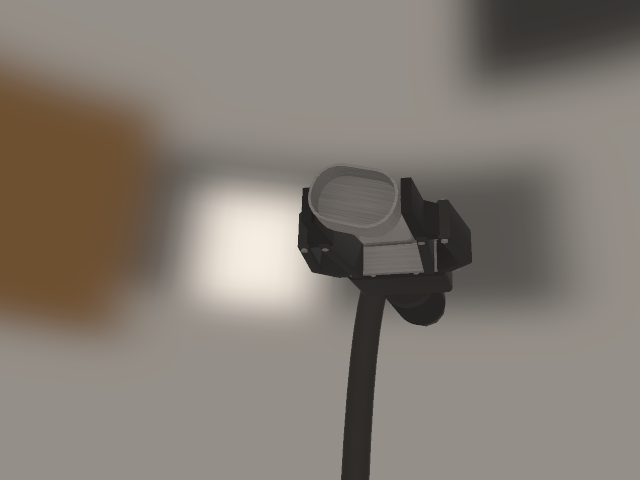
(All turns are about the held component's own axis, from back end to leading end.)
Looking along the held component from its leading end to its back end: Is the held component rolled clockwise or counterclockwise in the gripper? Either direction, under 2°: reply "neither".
Clockwise
